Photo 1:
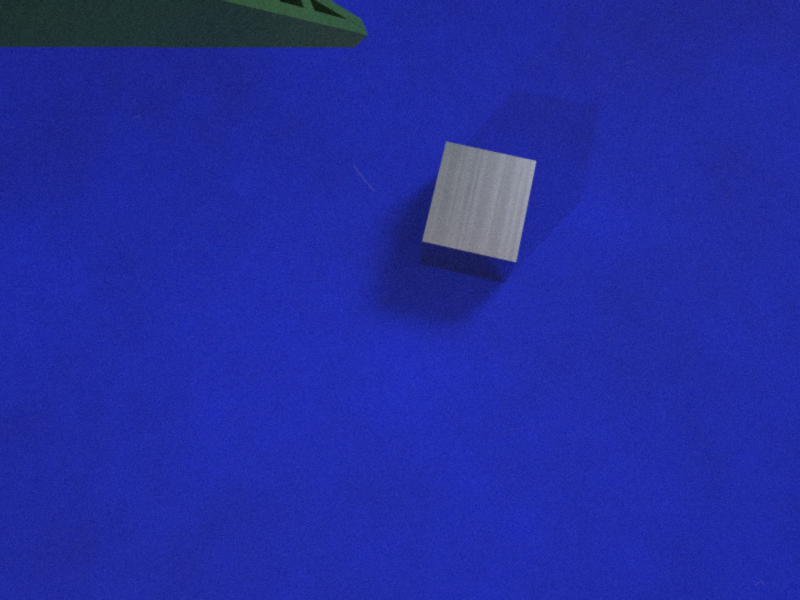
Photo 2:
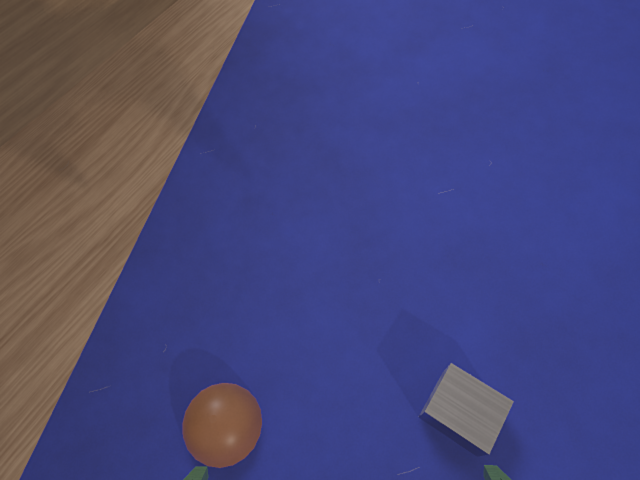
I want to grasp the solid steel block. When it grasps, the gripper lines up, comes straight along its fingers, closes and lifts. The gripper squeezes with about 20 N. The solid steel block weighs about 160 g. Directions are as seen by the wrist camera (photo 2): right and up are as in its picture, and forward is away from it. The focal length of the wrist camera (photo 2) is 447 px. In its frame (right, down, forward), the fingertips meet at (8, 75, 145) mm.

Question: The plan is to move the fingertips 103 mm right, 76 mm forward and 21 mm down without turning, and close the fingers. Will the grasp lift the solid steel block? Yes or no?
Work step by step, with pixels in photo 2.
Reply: Open fingertips: (452, 435) and (636, 433)
Their height above the table: 13 mm
Way in: a finger hits the solid steel block at (453, 433).
Answer: No
